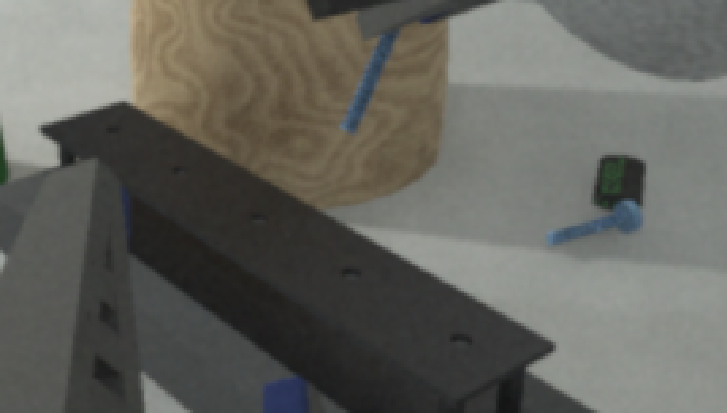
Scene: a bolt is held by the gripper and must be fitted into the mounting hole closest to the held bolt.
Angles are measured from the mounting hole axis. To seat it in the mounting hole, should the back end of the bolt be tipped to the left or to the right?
left
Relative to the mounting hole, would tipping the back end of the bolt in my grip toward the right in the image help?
No
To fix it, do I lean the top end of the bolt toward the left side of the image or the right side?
Left side
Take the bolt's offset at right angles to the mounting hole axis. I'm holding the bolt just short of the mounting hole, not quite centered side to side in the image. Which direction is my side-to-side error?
Leftward.
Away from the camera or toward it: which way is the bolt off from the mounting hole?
away
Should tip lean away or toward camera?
away
